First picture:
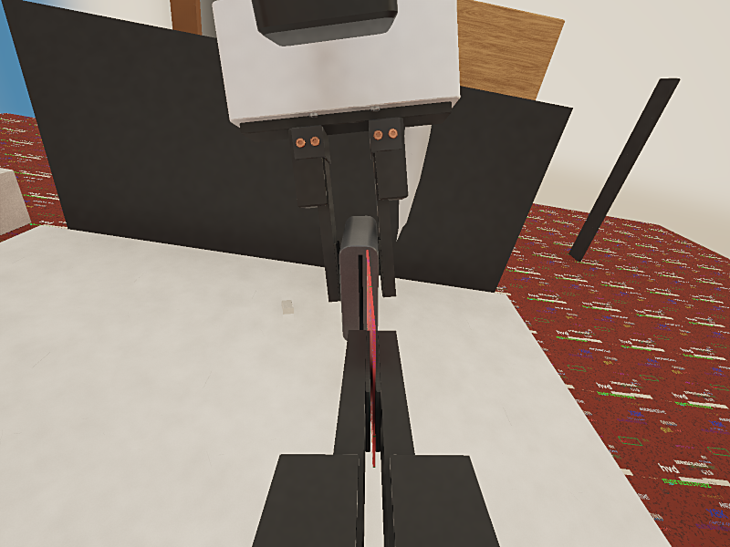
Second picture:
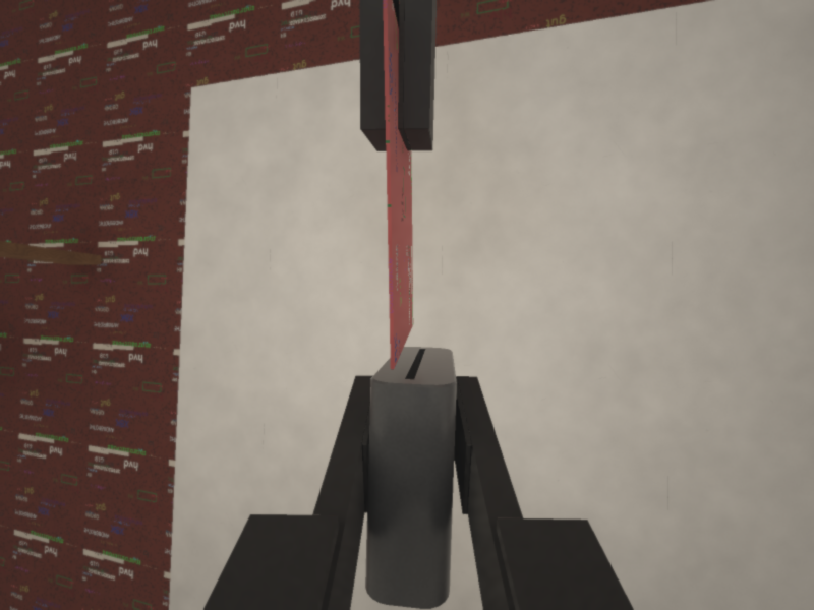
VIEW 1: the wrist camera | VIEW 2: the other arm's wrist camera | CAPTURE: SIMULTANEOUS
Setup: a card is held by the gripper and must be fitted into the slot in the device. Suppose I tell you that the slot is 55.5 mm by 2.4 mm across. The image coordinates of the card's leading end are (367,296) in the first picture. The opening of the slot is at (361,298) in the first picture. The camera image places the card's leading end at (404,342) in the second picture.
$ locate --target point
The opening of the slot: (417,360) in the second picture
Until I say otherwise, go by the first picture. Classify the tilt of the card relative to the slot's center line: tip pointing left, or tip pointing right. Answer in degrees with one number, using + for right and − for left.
-1

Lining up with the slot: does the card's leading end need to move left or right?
Left

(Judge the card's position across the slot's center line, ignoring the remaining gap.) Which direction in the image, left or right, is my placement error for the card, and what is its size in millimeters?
Right, 3.8 mm

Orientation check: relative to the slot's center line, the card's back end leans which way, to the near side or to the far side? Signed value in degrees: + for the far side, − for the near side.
-7

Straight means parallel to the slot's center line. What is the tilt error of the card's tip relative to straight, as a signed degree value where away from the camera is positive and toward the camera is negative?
+7°

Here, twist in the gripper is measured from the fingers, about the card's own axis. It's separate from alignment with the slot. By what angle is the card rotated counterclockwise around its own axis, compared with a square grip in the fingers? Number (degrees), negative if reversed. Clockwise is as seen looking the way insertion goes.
0

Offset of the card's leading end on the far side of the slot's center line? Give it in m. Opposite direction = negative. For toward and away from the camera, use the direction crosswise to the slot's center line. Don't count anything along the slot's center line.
-0.0053
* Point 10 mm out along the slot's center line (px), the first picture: (360,307)
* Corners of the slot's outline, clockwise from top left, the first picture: (358,254), (362,254), (363,336), (359,336)
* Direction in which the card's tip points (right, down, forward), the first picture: [-0.02, -0.34, 0.94]
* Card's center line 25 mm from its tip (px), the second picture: (403,262)
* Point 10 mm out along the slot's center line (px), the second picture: (418,330)
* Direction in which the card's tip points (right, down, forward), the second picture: [0.01, 0.99, 0.15]
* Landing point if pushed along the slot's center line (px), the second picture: (403,362)
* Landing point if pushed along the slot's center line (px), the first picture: (367,290)

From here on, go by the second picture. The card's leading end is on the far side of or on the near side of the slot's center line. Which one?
Near side

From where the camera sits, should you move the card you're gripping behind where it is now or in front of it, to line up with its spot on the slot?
Behind
